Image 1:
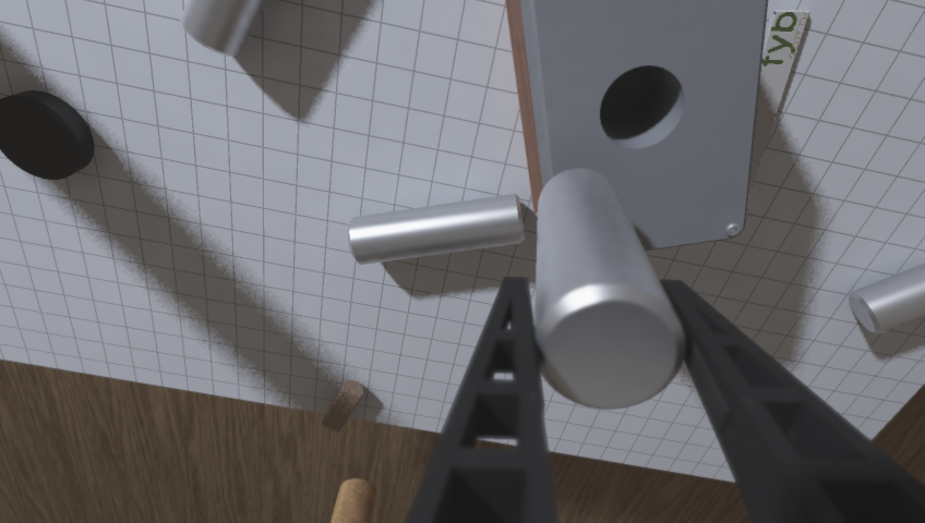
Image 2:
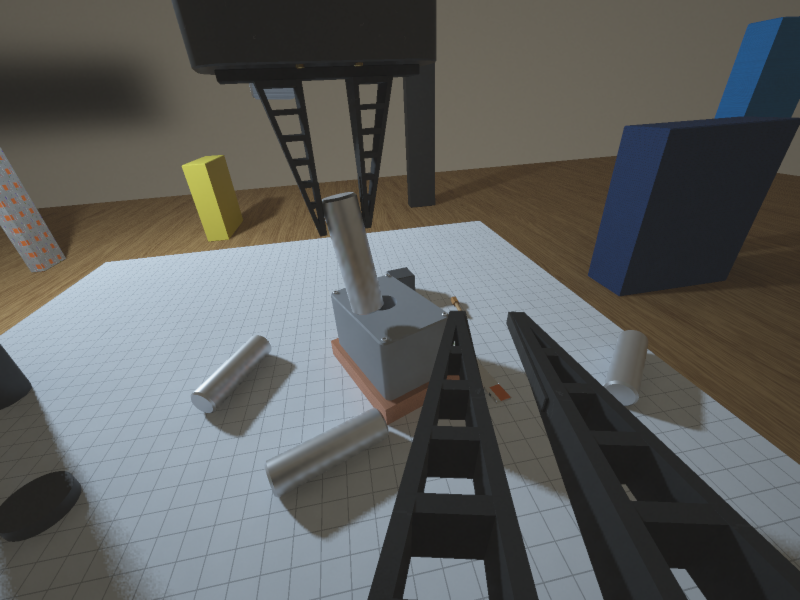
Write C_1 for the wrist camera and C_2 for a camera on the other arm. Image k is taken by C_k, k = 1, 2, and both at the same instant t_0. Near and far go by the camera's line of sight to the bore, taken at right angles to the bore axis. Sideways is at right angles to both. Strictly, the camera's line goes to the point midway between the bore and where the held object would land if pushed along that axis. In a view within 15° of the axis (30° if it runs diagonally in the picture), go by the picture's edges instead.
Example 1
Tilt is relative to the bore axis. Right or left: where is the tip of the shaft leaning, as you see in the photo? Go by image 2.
right
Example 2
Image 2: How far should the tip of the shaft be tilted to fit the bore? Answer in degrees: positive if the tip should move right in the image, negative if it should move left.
-8°
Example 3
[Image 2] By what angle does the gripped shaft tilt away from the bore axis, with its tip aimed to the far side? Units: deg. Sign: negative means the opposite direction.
-6
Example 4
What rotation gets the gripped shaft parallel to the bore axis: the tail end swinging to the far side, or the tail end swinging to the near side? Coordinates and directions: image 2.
Near side
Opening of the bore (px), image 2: (382, 302)
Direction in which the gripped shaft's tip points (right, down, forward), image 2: [0.20, 0.89, 0.41]
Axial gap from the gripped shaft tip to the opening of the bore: 15.9 mm
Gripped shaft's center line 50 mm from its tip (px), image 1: (588, 260)
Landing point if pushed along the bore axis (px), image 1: (570, 187)
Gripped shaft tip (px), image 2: (368, 308)
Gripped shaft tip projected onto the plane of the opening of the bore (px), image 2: (370, 323)
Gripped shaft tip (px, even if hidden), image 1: (577, 205)
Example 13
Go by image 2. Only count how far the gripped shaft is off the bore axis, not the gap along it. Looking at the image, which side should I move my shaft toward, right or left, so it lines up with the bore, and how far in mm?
Right, 12.9 mm
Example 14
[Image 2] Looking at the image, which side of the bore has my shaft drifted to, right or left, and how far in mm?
Left, 12.9 mm
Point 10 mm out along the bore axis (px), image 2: (381, 293)
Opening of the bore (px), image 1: (641, 108)
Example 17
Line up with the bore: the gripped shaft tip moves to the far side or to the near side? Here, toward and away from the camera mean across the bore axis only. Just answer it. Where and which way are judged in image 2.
Far side
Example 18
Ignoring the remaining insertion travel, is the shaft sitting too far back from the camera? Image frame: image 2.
No.
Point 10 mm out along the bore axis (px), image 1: (649, 116)
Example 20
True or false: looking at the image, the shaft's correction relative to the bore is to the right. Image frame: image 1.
True
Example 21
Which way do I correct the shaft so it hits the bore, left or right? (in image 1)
right
